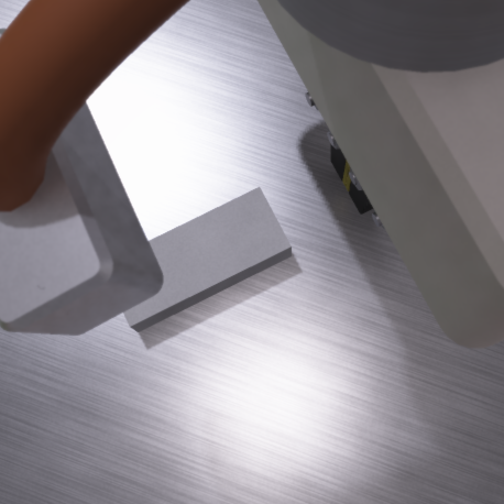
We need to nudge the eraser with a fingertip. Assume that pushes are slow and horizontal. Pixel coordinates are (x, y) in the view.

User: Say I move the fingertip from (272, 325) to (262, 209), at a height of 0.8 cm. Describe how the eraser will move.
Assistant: It slides, and turns counterclockwise by about 45° (seen from above).
